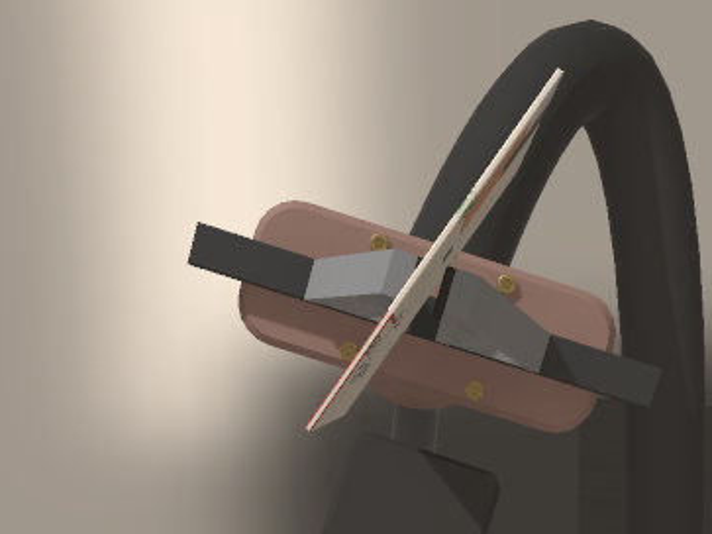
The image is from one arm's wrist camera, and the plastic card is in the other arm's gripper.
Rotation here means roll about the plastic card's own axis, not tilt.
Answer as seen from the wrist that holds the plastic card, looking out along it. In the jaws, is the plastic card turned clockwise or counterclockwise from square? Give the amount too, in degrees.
20° counterclockwise

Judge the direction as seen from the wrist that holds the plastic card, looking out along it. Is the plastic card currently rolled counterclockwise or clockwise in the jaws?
counterclockwise

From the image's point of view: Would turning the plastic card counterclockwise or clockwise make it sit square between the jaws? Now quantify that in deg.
20° counterclockwise
